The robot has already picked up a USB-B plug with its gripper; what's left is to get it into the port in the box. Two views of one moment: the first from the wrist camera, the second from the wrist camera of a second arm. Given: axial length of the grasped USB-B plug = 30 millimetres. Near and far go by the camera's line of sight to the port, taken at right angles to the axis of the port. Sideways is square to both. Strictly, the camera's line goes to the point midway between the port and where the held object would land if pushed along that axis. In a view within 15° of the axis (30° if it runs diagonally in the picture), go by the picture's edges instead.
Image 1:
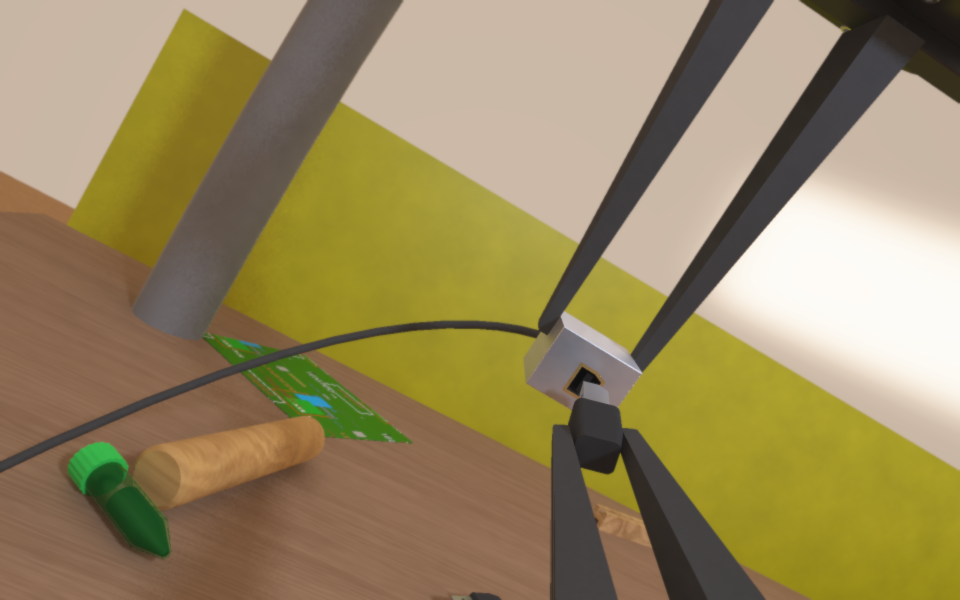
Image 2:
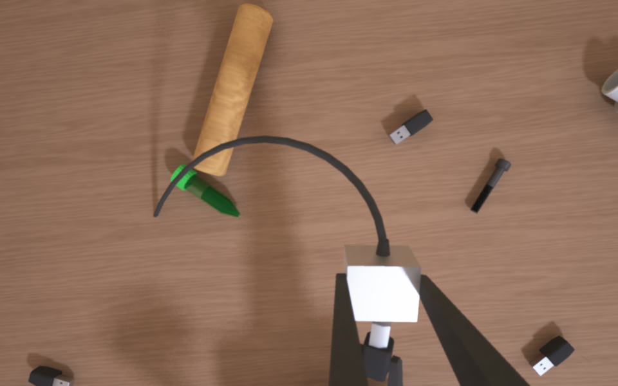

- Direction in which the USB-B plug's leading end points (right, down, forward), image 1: [0.15, -0.32, 0.94]
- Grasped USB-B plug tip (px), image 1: (592, 396)
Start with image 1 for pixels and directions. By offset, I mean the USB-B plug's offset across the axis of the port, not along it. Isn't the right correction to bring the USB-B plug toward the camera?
Yes
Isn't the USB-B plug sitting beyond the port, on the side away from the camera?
Yes
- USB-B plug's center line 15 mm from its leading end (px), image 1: (594, 423)
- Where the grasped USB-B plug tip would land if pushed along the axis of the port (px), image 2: (383, 305)
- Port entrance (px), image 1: (585, 384)
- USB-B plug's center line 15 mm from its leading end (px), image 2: (378, 346)
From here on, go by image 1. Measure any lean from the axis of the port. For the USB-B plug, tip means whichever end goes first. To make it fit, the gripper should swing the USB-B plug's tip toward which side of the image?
Left
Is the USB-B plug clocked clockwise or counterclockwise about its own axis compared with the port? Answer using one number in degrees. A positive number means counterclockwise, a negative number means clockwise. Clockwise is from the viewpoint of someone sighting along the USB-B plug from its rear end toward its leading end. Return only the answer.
19
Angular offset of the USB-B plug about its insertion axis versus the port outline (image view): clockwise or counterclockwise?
counterclockwise
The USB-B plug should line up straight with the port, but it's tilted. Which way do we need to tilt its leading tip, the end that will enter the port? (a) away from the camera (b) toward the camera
a
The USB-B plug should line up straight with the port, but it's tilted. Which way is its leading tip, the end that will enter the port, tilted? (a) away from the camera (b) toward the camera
b
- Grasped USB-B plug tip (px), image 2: (382, 319)
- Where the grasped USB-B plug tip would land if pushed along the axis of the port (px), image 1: (589, 387)
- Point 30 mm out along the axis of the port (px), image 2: (376, 367)
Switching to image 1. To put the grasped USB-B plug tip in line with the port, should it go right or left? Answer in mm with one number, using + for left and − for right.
0.9
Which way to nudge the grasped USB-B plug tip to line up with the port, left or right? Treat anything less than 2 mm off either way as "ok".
ok
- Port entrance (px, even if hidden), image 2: (379, 305)
